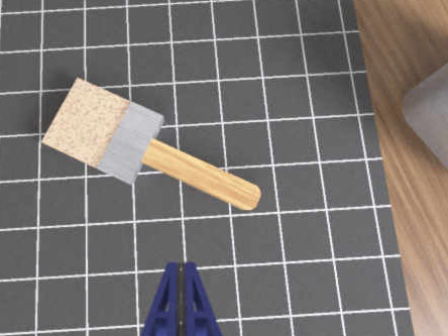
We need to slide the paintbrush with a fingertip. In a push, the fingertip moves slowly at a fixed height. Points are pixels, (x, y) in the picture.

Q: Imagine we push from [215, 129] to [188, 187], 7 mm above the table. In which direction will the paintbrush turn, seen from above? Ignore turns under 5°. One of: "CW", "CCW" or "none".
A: CW
